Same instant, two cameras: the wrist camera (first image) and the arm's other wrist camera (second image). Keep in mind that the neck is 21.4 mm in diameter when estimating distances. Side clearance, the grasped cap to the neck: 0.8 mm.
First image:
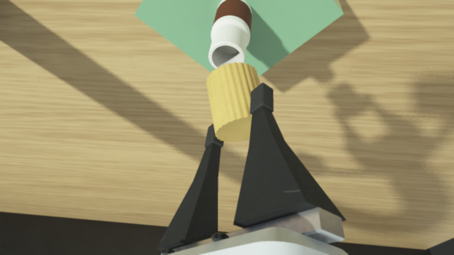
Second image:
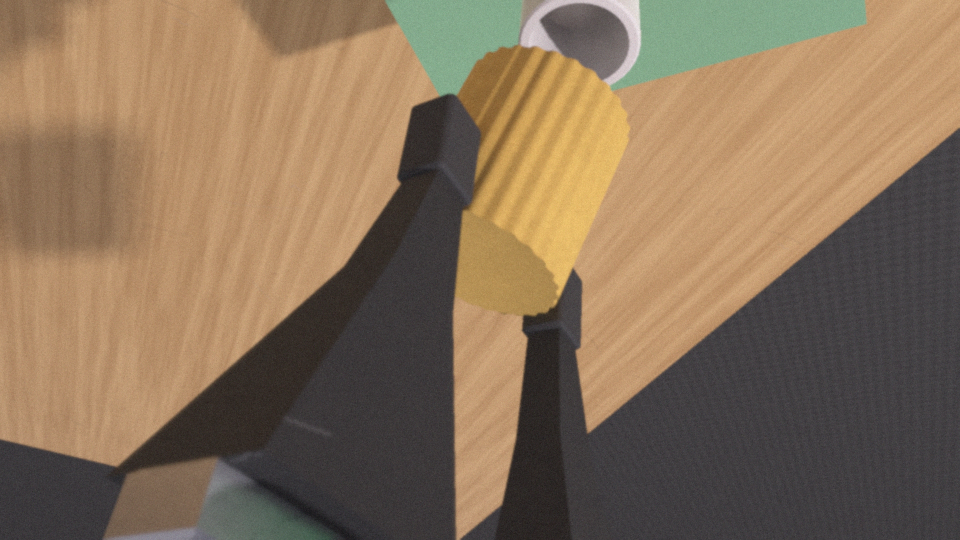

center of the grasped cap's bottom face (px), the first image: [231, 79]
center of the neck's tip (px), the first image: [226, 58]
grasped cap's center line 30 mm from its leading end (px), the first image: [243, 127]
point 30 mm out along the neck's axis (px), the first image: [220, 94]
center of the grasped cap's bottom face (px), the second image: [547, 111]
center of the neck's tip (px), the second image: [578, 46]
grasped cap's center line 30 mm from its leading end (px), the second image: [474, 253]
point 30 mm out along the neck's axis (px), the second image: [575, 167]
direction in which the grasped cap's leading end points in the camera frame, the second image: [0.41, -0.80, 0.44]
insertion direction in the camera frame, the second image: [0.09, -0.78, 0.61]
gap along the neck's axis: 14.5 mm
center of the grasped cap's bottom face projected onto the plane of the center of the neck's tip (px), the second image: [550, 57]
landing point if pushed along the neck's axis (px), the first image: [234, 63]

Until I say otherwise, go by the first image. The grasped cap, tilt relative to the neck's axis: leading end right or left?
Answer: left

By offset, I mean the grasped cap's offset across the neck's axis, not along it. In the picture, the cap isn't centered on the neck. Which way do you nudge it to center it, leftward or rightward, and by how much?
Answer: Leftward, 4.8 mm

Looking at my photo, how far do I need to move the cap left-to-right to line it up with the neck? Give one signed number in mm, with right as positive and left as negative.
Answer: -4.8 mm

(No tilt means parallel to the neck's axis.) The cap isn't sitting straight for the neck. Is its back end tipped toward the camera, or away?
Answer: Away

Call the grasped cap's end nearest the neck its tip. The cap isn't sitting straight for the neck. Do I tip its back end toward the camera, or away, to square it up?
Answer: Toward

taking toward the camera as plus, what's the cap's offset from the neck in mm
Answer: -2.6 mm
